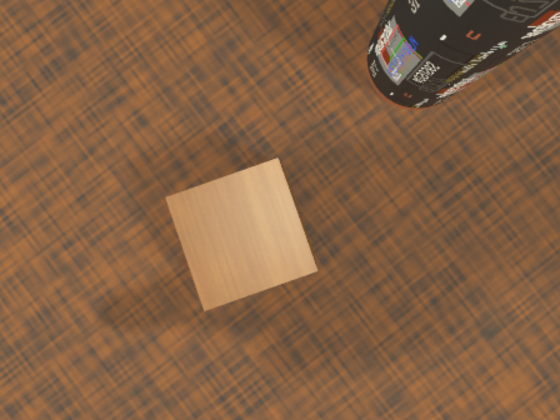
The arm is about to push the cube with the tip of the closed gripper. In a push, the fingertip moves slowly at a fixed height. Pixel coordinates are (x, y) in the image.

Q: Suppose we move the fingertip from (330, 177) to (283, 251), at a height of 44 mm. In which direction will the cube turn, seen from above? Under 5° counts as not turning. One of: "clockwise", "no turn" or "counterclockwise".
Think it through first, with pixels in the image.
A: In the image, it goes mostly down.
The center of mass is at (248, 229). Projected to the push's height, it's at (243, 232).
The push's line passes right of the center of mass.
Pushing down, right of the center of mass, turns it clockwise.
Answer: clockwise
